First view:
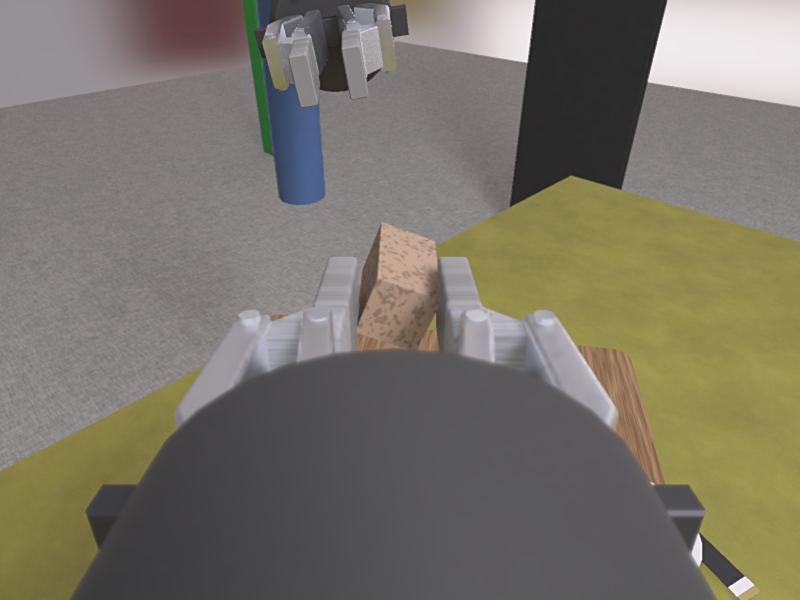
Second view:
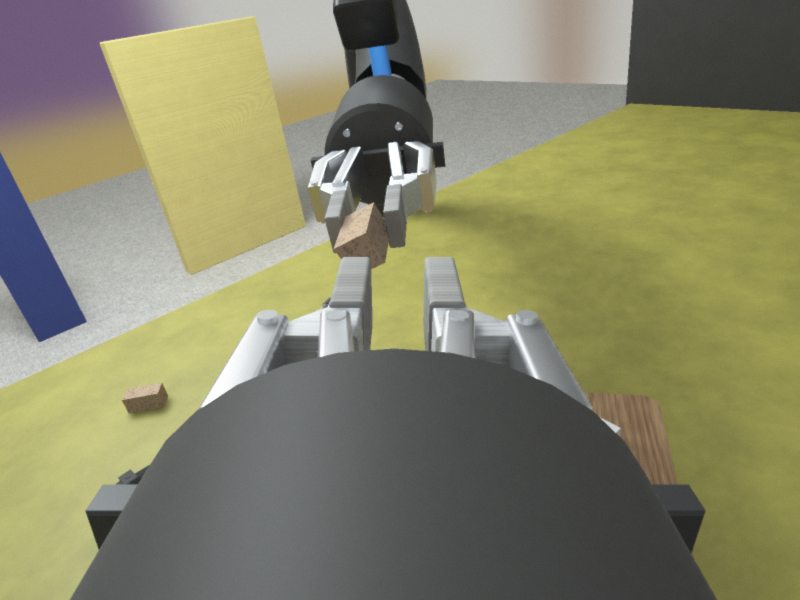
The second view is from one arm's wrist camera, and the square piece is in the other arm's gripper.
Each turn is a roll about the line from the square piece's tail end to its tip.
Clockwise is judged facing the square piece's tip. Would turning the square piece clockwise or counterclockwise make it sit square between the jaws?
clockwise

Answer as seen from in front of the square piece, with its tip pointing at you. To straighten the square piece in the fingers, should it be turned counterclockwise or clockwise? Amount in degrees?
21 deg clockwise

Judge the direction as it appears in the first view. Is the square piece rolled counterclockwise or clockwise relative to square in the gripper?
clockwise
